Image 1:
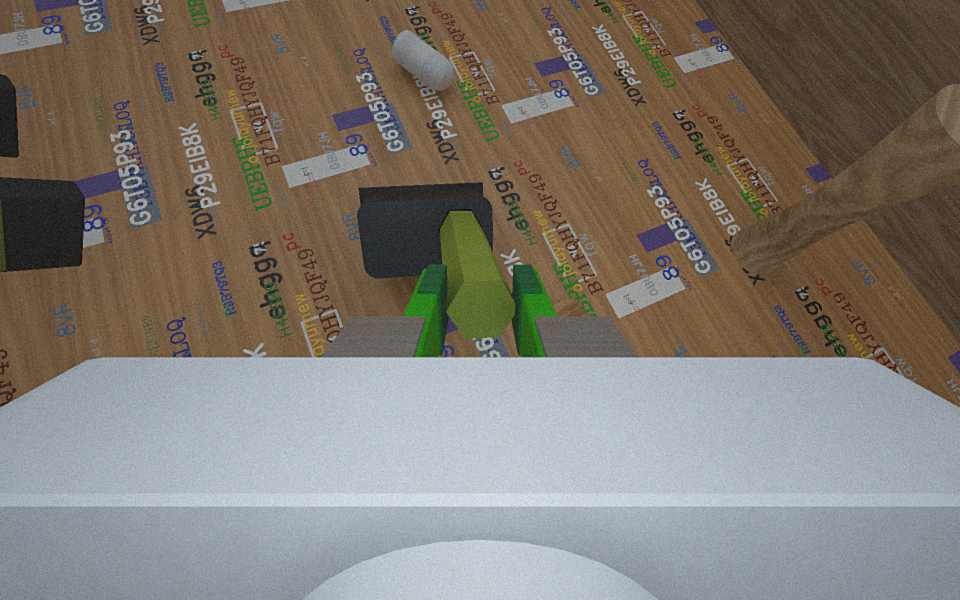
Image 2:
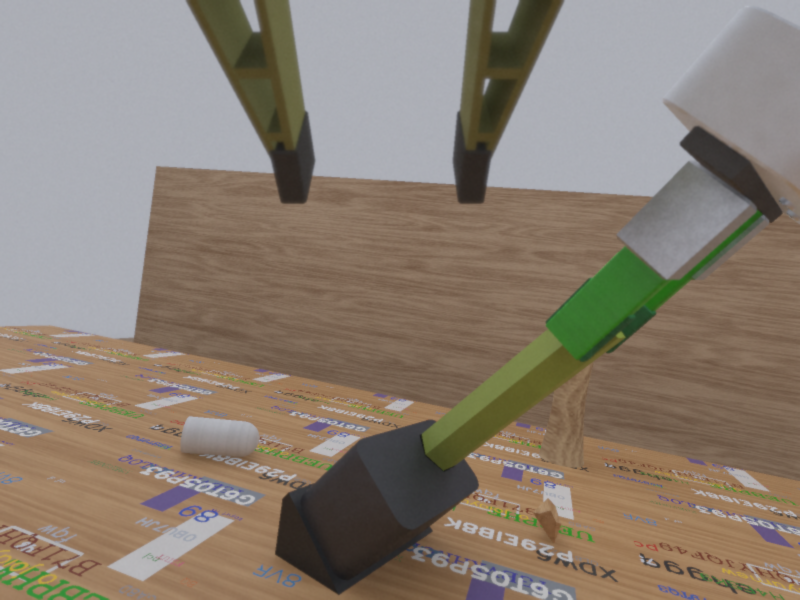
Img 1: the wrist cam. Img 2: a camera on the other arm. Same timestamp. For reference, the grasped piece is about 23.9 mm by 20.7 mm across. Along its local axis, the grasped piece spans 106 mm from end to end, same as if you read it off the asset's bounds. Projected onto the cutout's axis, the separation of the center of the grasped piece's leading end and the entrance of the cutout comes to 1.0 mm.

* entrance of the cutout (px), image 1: x=460, y=228
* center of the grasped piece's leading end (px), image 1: x=460, y=229
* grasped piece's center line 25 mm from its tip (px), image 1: x=464, y=241
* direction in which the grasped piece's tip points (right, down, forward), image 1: [-0.11, -0.41, 0.91]
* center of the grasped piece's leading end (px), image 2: x=438, y=449
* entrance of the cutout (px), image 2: x=437, y=450
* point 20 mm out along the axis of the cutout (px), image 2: x=463, y=428
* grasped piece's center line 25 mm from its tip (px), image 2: x=471, y=423
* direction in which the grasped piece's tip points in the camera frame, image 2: [-0.62, 0.66, 0.44]
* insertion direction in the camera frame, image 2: [-0.63, 0.68, 0.37]
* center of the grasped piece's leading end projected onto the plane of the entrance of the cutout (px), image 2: x=437, y=450
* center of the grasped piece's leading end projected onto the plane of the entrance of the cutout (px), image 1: x=460, y=228
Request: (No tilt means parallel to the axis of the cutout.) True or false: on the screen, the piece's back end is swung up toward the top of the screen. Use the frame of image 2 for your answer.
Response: False
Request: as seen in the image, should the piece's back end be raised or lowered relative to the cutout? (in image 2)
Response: it should be raised.
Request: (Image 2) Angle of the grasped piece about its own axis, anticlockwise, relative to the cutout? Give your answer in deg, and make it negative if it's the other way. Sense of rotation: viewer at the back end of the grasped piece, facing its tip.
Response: -2
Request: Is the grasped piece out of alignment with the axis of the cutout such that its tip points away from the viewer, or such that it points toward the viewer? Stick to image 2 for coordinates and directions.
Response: away
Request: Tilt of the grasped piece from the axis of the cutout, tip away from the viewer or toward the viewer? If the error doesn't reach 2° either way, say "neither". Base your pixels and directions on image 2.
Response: away
